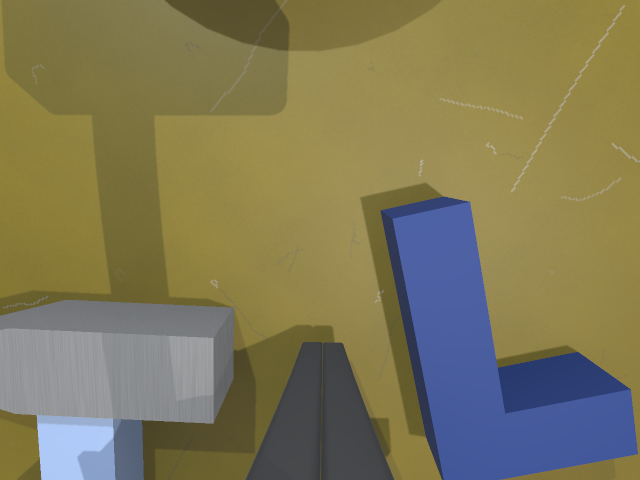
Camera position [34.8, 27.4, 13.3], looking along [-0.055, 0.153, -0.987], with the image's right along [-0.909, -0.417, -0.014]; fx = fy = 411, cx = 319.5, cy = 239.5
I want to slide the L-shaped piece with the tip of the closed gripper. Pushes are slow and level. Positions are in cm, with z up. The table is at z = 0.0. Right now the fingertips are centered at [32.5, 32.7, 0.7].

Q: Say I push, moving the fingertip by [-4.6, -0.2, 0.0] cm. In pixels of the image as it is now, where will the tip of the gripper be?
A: [453, 403]

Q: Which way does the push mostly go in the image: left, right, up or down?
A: right

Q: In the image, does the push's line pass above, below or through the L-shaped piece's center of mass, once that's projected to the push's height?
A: Below it

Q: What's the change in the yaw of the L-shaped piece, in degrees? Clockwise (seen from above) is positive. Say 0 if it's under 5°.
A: -19
